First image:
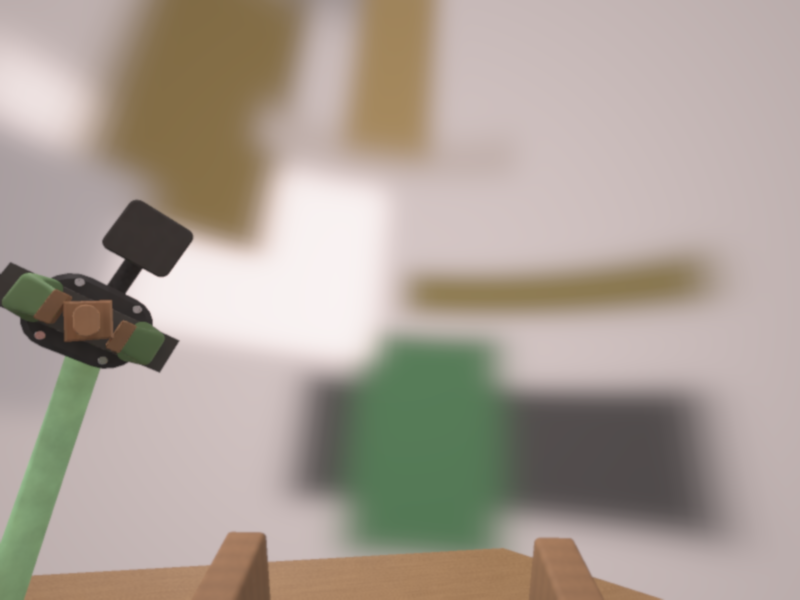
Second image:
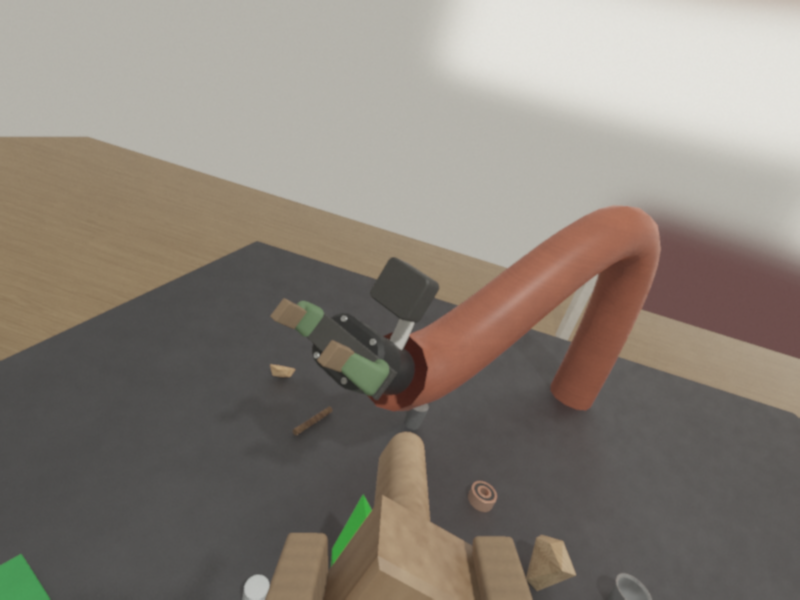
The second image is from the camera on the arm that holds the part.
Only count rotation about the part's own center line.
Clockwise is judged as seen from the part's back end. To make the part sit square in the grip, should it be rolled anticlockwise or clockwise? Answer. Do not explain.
Anticlockwise
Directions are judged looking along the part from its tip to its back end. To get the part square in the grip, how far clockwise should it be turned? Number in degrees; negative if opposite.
31.8
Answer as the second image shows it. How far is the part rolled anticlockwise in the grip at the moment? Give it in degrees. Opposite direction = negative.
-31.8
